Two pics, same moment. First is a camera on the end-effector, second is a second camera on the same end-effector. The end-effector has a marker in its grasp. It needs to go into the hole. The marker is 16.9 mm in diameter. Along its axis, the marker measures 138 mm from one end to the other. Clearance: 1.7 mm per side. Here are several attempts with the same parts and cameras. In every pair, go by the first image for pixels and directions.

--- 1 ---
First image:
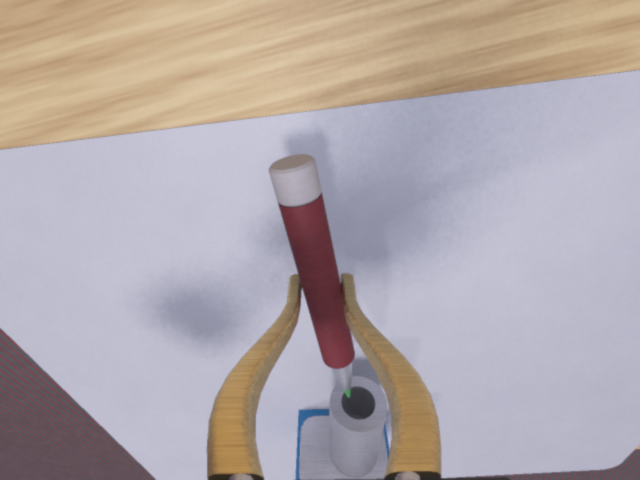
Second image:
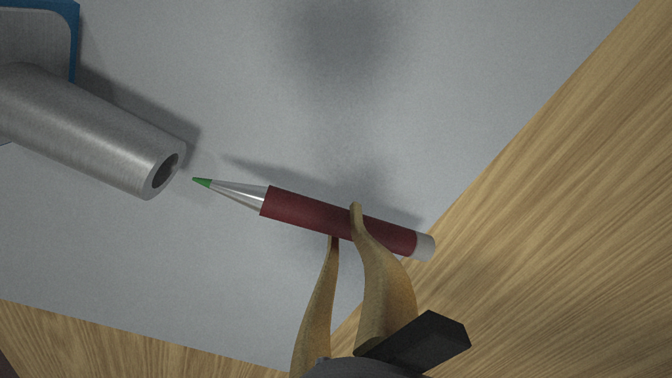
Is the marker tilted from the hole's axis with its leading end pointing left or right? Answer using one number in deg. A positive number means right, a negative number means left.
11

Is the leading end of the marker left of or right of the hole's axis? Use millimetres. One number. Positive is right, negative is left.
-5.8

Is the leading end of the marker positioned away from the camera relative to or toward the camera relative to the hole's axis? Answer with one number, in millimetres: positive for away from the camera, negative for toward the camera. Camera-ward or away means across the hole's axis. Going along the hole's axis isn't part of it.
-4.9
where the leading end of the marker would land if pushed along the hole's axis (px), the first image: (347, 408)
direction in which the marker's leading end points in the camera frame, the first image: [0.19, 0.84, 0.51]

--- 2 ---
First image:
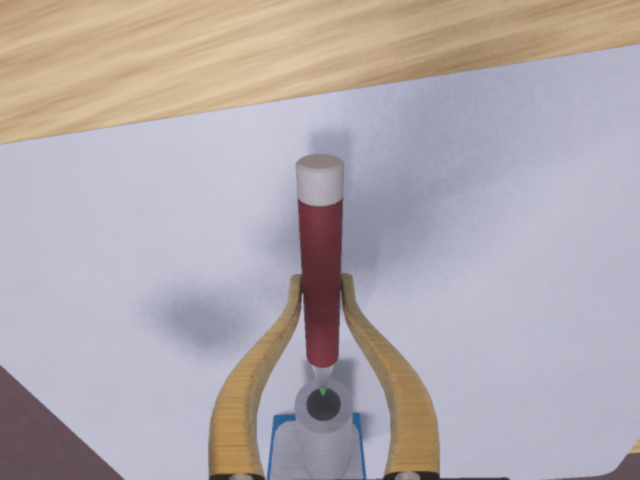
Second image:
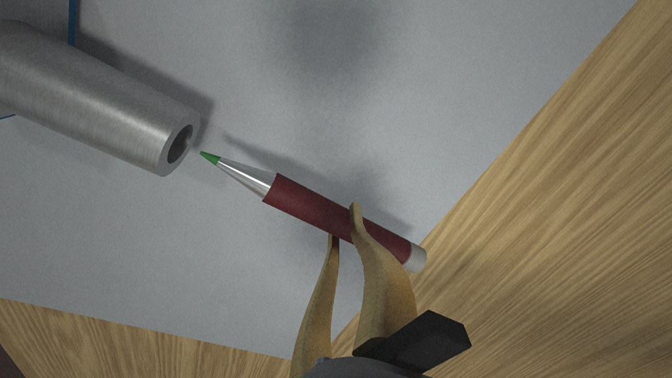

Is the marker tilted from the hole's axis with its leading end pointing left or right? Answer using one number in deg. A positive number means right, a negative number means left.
-2

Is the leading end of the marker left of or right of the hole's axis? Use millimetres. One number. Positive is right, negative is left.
0.1

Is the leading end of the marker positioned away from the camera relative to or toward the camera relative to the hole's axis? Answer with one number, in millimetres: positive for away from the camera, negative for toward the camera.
0.7
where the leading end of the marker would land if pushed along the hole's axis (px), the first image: (323, 402)
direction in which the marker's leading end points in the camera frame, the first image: [0.01, 0.84, 0.55]

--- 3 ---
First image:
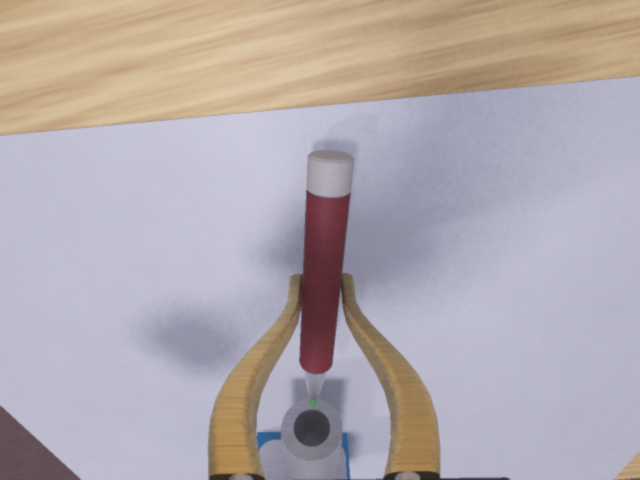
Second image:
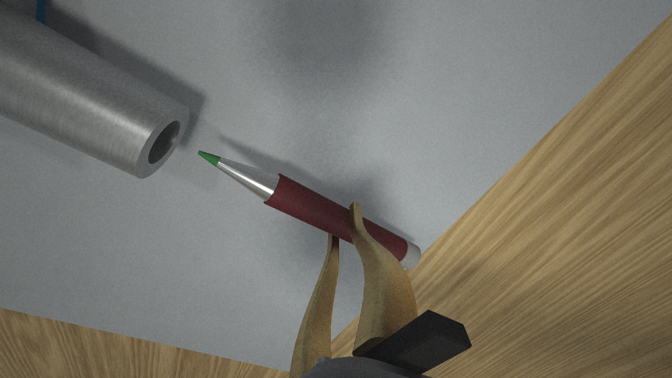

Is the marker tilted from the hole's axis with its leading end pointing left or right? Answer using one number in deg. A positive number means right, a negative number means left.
-2

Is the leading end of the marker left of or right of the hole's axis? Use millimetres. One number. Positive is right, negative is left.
0.3

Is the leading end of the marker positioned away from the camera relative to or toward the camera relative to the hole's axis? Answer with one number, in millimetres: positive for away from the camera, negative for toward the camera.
5.0
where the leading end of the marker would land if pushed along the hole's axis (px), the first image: (312, 418)
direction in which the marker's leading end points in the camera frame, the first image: [-0.06, 0.89, 0.46]
